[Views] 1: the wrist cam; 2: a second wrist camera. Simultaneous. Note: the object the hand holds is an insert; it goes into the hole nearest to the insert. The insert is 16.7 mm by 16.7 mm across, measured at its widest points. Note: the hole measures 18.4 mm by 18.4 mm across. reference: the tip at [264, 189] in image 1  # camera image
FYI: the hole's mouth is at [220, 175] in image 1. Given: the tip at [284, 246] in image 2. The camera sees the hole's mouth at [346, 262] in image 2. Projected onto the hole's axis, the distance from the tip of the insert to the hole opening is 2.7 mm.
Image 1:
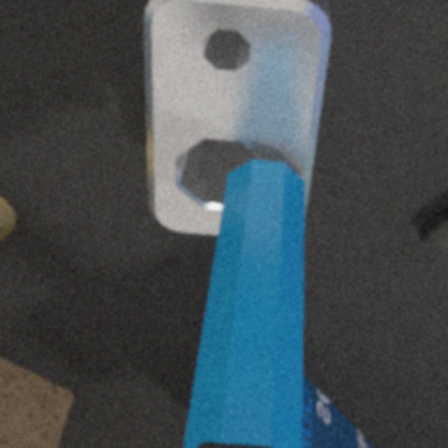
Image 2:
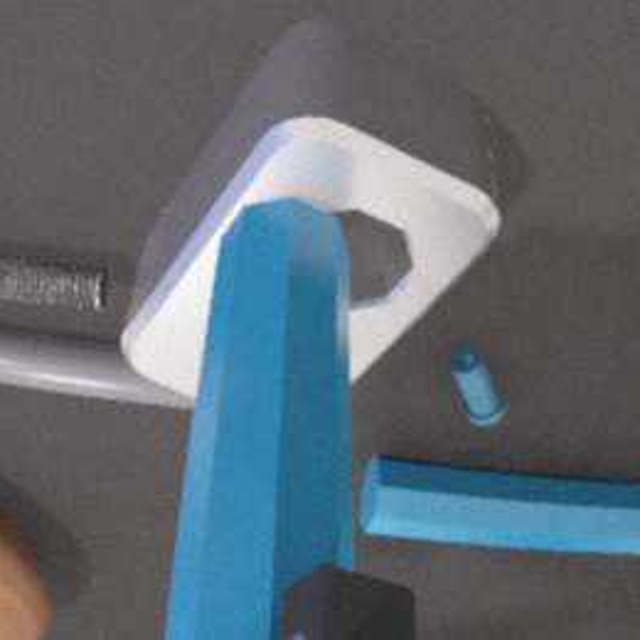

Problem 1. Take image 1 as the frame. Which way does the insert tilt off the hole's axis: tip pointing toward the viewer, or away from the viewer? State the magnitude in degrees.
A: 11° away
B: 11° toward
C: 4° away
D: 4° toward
D
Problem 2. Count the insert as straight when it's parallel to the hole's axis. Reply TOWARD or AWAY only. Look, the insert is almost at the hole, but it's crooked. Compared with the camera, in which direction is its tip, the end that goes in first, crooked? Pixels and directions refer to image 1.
TOWARD
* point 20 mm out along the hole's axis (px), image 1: [208, 243]
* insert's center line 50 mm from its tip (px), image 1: [243, 433]
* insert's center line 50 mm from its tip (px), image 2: [265, 556]
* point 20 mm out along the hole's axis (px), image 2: [341, 370]
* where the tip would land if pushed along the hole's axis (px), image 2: [285, 233]
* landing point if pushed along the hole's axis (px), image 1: [265, 180]
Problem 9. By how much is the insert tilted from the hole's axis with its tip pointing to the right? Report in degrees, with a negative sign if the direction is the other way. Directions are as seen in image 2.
-2
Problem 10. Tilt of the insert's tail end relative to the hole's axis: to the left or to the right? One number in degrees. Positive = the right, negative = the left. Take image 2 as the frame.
+2
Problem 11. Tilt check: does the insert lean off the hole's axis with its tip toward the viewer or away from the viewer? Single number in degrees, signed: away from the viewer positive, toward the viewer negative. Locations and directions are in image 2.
+4
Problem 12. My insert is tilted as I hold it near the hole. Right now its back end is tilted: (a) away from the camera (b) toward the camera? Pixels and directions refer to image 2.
b
